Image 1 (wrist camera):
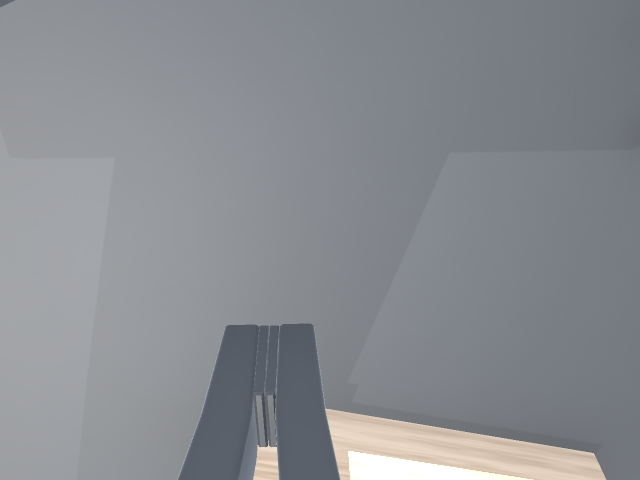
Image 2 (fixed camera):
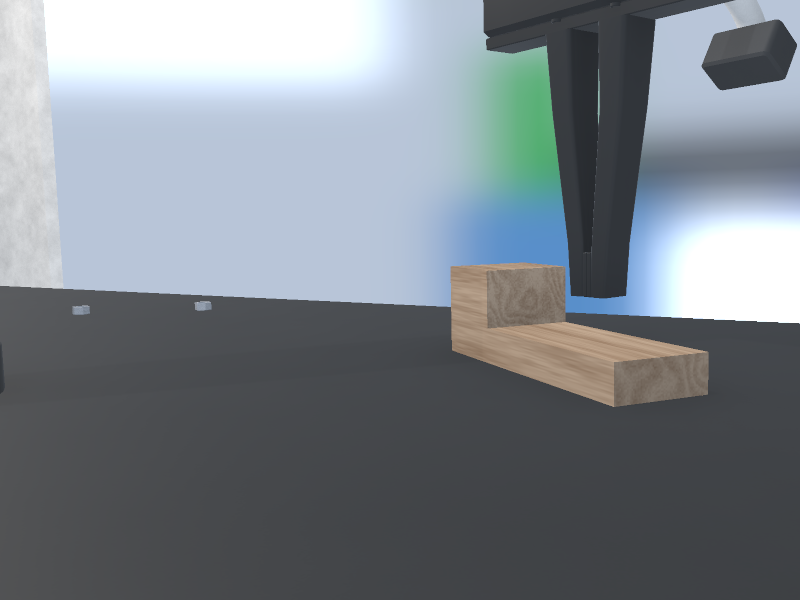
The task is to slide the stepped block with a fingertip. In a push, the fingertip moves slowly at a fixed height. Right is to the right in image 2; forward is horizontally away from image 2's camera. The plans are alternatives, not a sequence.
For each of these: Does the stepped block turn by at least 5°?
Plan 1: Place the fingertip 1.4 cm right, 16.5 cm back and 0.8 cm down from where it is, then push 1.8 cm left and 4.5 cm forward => No.
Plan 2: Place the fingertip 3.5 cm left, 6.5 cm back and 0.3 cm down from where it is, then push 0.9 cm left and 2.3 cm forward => No.
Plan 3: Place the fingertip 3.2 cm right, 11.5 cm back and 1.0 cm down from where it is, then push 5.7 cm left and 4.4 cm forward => Yes.
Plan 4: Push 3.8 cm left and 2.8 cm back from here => Yes.
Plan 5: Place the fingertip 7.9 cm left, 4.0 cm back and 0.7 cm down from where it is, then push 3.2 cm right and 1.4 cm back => Yes.
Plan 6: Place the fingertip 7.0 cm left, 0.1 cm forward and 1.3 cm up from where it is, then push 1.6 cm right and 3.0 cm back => No.
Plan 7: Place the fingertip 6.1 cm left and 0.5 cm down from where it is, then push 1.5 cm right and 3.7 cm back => No.
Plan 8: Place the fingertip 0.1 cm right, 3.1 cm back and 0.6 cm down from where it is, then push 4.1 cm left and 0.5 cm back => Yes.
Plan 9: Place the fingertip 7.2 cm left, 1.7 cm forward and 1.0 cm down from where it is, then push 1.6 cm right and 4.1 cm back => No.
